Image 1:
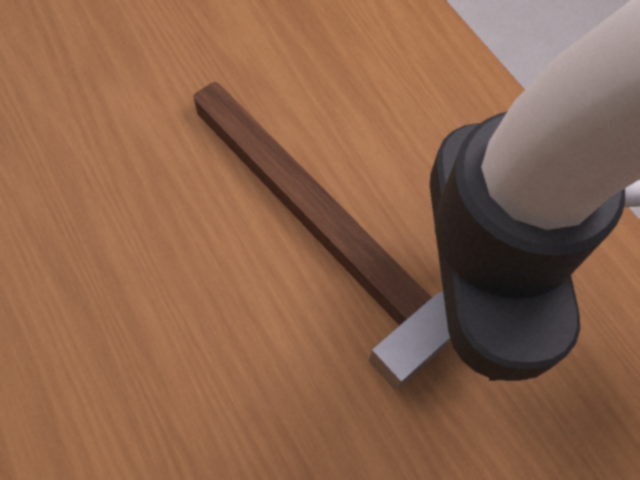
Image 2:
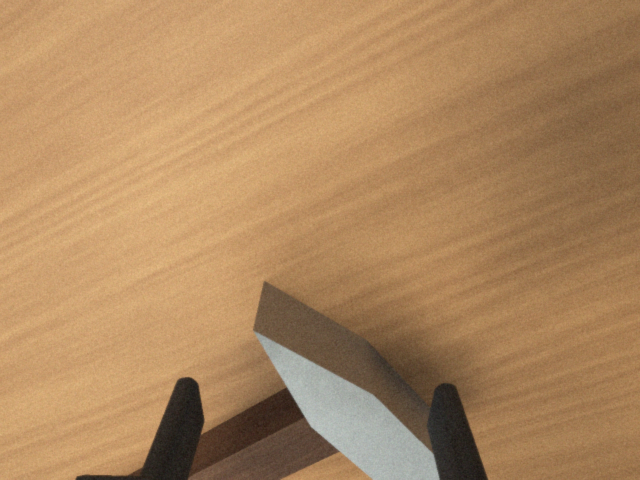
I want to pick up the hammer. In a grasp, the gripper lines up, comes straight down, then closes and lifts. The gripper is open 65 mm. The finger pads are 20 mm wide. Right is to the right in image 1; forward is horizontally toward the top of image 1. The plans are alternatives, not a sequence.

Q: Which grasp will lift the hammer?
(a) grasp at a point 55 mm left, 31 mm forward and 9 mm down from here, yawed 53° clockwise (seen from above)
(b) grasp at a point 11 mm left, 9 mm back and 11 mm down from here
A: (b)

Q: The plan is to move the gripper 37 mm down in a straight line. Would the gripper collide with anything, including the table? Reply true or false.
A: true

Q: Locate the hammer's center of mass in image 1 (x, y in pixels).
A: [411, 311]
